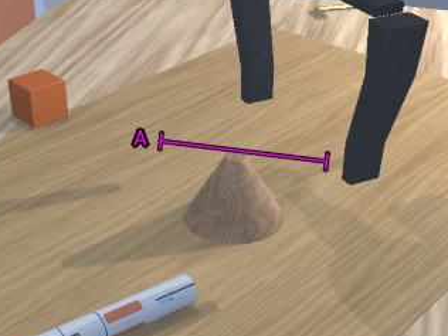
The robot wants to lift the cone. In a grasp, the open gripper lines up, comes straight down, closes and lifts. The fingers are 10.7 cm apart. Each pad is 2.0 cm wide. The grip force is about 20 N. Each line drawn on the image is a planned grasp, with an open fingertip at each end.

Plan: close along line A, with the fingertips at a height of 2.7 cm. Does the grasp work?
No
